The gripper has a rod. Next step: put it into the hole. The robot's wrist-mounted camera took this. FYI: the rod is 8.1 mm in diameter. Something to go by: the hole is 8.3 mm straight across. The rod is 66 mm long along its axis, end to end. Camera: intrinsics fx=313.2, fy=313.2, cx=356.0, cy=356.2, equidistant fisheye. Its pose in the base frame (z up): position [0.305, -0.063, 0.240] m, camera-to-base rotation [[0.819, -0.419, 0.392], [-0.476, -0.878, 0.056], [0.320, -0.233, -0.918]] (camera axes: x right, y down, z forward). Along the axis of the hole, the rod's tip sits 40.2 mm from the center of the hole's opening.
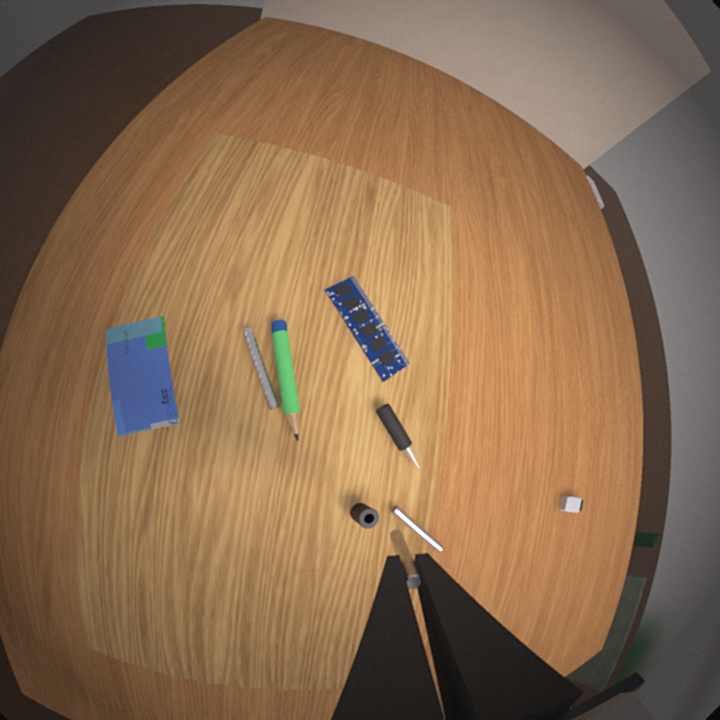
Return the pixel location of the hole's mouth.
[369, 518]
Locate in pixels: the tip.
[395, 534]
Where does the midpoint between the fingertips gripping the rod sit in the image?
[406, 562]
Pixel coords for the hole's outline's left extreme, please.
[363, 519]
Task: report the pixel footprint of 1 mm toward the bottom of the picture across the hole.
1.2
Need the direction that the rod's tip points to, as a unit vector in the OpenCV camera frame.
[0.00, 0.21, 0.98]
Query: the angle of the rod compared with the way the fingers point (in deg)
12.1
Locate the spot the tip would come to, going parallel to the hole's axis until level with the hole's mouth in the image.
[372, 519]
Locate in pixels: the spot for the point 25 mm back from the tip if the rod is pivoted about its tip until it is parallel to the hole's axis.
[415, 546]
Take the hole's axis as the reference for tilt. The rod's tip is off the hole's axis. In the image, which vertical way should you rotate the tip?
Down
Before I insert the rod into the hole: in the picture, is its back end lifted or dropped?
Dropped
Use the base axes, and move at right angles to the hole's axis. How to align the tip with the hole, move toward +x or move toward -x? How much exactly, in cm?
0.2 cm -x
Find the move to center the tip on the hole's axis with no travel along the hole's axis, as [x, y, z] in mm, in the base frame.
[-1.7, 2.5, 0.0]
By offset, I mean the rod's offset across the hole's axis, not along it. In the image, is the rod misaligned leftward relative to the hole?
No
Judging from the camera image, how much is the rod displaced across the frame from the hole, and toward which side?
3 mm toward the right
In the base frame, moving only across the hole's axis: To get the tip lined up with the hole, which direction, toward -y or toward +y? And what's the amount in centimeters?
0.2 cm +y
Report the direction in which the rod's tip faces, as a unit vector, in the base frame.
[0.30, -0.13, -0.95]
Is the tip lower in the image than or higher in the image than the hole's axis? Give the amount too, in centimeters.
0.1 cm lower
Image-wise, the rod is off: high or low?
Low
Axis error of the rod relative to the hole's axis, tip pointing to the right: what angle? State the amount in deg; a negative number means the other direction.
18.7
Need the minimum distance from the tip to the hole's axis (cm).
0.3
